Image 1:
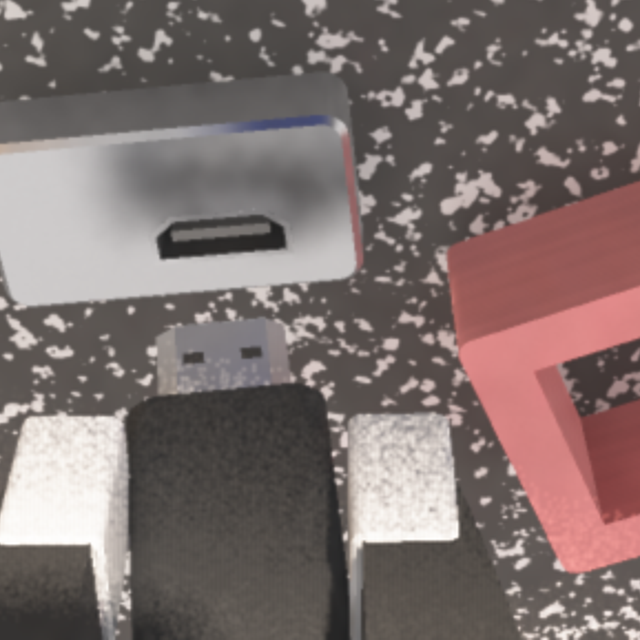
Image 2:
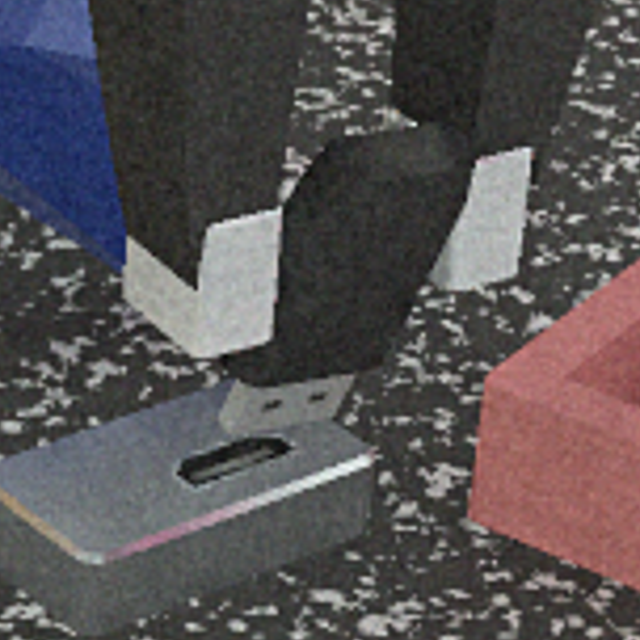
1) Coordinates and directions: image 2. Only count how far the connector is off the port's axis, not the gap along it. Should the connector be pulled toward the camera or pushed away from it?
pushed
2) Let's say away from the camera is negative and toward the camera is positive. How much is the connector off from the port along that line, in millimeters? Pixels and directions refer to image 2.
+5 mm
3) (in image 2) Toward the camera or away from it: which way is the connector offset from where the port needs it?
Toward
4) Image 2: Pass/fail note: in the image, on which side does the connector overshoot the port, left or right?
Right
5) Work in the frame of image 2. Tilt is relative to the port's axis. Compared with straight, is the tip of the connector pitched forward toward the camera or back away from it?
The tip is pitched back away from the camera.
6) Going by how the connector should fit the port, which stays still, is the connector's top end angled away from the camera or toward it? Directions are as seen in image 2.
The top end is angled 11.9 degrees toward the camera.
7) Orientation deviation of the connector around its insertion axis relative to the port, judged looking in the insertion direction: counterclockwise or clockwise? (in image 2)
clockwise
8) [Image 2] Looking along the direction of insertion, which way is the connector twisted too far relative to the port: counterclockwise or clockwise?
clockwise
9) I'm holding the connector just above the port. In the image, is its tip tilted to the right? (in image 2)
No
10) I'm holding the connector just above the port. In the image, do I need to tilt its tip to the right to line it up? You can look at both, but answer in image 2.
Yes
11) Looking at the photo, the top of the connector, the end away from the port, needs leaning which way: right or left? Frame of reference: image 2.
left
